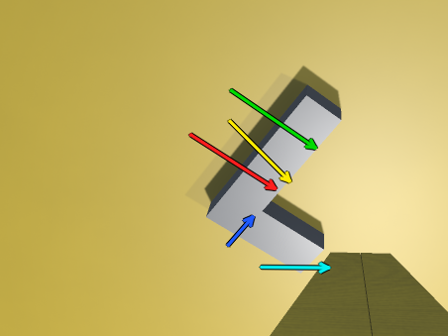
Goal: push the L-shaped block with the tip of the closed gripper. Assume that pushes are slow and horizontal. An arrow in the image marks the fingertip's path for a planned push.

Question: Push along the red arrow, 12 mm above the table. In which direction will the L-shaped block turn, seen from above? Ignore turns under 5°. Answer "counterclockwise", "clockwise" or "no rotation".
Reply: no rotation
